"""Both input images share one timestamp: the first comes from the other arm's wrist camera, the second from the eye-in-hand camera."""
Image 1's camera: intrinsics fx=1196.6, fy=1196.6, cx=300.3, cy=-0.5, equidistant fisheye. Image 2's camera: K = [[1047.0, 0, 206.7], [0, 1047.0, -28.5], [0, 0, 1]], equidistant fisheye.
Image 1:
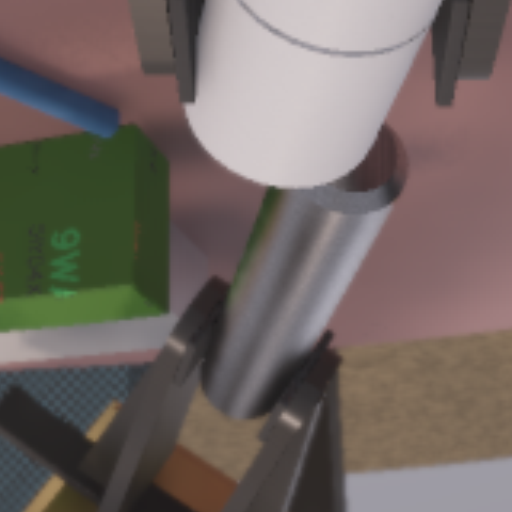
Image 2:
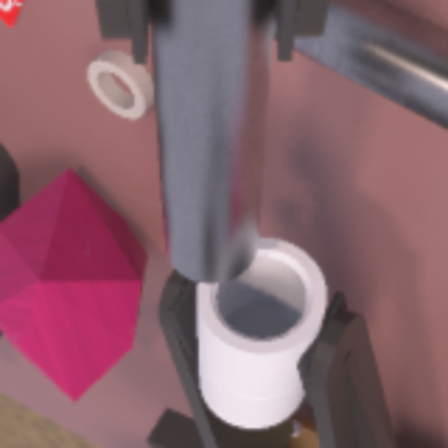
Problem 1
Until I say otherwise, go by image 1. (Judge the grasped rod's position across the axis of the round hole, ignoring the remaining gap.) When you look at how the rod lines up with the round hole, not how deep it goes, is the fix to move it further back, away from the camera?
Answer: No
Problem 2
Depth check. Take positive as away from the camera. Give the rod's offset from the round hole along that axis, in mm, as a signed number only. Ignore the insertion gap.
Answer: +3
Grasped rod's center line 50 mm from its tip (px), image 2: (211, 70)
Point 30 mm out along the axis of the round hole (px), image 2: (269, 214)
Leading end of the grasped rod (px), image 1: (350, 149)
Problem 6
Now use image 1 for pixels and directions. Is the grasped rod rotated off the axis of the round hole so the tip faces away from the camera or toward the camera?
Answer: Toward
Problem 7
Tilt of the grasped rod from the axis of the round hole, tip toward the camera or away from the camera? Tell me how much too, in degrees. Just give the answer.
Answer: Toward, 2°
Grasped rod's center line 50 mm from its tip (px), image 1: (275, 311)
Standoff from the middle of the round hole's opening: 8 mm
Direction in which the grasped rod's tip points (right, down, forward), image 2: [0.00, 0.69, 0.72]
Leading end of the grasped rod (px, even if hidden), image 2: (211, 248)
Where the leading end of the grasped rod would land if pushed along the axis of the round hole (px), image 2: (211, 268)
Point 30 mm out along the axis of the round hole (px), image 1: (236, 227)
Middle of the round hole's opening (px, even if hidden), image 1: (281, 102)
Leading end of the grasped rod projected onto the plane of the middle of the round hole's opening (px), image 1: (367, 113)
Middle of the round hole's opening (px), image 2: (261, 294)
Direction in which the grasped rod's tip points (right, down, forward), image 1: [0.20, -0.62, -0.76]
